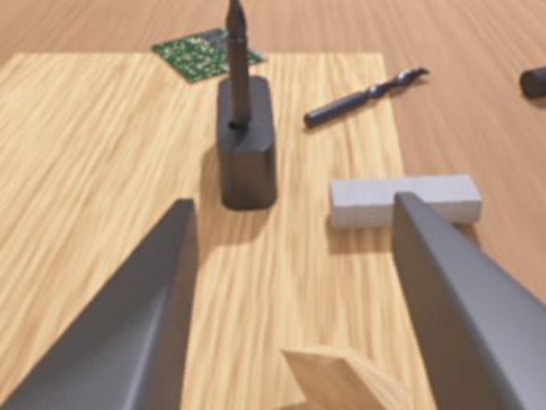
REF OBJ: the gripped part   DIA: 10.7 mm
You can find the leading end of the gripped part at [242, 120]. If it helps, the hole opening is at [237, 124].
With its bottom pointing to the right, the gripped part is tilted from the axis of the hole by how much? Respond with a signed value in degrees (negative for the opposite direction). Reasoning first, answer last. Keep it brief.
Bottom at [242, 120]
50 mm back along its center line: [236, 31]
If it were straight, that would be at [236, 31]
The difference has a component of 0.0 px to the right
At about 2.11 px/mm, that's 0.0 / 2.11 = 0.0 mm
Its top leans asin(0.0 / 50) = 0° that way
Final answer: 0

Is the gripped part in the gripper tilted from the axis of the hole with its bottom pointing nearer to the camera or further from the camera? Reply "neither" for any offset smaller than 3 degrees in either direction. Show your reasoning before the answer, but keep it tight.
If it were straight, the gripped part would be seen about 58° from end-on
It's seen about 58° from end-on
Its top leans 58 - 58 = 0°
Final answer: neither

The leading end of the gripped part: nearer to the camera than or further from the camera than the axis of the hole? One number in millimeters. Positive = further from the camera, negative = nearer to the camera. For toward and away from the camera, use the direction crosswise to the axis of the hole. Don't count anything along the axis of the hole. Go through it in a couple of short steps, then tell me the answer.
Bottom at [242, 120], hole at [237, 124]
Gap along the axis ≈ 3.1 mm
Pushed straight in, it lands at [242, 125]
Its miss has a component of 1.5 px nearer to the camera
Scale that way ≈ 1.03 px/mm
Offset = 1.5 / 1.03 = 1.5 mm
Final answer: -1.5
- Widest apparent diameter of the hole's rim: 21 px
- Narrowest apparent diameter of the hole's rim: 11 px
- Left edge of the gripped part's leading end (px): [234, 121]
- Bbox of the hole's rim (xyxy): [227, 119, 248, 130]
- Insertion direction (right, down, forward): [0.04, 0.87, 0.50]
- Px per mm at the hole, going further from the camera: 1.0
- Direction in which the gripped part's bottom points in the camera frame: [0.04, 0.87, 0.50]
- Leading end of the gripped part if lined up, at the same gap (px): [237, 119]
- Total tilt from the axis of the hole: 0 degrees
